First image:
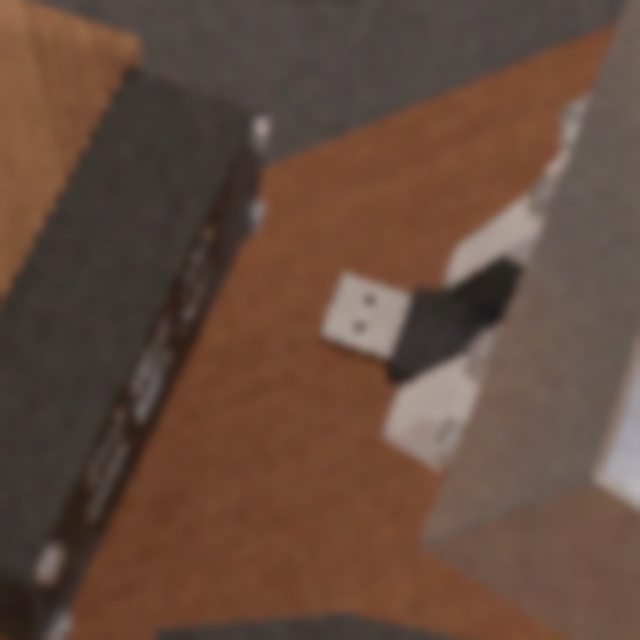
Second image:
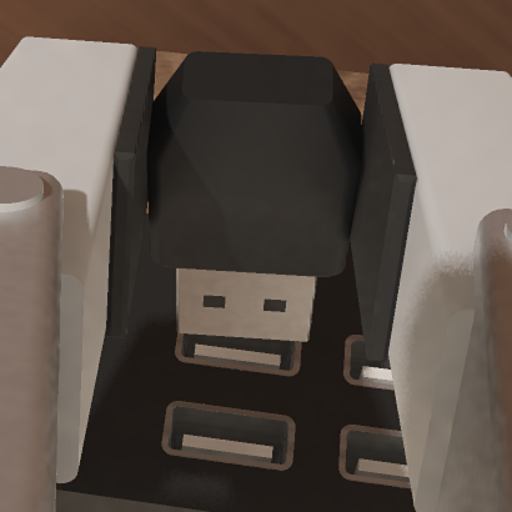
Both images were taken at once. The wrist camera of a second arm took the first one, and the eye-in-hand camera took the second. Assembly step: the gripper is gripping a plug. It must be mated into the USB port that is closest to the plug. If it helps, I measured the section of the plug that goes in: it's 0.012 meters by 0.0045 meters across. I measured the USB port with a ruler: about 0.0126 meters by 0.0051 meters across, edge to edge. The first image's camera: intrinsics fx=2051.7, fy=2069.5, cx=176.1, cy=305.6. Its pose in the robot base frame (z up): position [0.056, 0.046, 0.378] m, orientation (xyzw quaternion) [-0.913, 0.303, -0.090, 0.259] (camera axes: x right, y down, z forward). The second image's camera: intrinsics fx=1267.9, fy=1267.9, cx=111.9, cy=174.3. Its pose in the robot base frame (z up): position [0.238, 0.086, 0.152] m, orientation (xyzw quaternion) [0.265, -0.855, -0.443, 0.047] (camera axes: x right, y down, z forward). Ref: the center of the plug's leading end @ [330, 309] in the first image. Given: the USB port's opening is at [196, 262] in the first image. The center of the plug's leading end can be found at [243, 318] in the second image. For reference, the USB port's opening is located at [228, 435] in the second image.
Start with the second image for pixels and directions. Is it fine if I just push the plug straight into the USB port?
Not yet. Swing the plug's back end 2 degrees right, pivoting on its tip. Roll it 3 degrees clockwise, as seen from its back end. Then guide it straight in.

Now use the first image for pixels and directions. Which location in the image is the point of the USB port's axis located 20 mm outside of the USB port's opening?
[308, 302]

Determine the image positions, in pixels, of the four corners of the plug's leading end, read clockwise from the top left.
[343, 272], [340, 286], [318, 346], [320, 333]

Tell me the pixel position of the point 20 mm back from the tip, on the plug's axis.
[446, 347]

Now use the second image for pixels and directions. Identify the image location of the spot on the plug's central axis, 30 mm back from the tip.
[256, 93]

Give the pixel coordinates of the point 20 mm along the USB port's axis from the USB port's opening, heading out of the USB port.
[242, 340]

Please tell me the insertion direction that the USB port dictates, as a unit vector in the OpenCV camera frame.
[0.01, 0.61, 0.79]

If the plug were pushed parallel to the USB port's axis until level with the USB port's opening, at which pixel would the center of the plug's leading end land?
[227, 434]

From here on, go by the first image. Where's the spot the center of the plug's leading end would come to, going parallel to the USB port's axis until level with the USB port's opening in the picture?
[196, 261]
